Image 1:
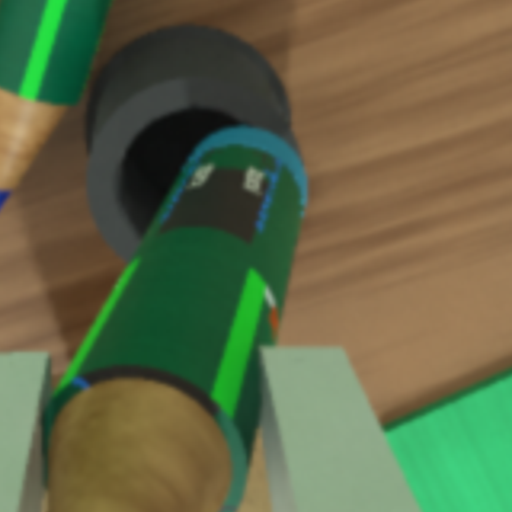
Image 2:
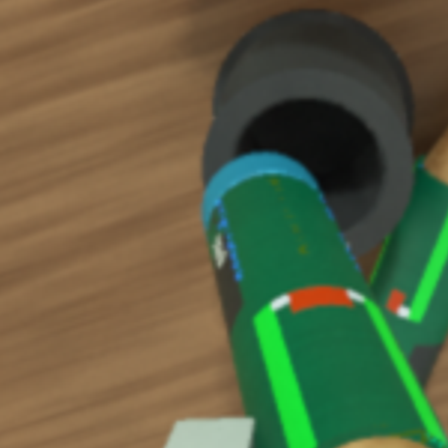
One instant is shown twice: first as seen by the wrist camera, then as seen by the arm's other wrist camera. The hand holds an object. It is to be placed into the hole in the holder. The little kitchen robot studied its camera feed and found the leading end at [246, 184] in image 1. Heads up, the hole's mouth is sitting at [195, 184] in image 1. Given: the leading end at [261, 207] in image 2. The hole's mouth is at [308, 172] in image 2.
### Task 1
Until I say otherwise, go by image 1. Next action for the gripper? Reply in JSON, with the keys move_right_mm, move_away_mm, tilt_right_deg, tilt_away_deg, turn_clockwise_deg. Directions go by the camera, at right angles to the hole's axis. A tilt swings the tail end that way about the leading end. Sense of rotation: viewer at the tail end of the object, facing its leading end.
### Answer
{"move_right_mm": -7.1, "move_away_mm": 1.0, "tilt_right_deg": 12, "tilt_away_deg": 2, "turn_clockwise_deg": 0}
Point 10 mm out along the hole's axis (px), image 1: [198, 206]
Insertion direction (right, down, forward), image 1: [-0.03, -0.31, 0.95]
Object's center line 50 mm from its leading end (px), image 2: [325, 383]
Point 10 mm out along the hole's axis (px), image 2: [306, 197]
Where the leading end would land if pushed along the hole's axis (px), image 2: [264, 188]
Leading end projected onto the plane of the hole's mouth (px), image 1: [241, 168]
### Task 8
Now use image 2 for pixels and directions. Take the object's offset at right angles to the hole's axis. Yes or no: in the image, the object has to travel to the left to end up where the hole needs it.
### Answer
No
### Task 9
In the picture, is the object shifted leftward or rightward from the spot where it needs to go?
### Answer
It's shifted leftward.
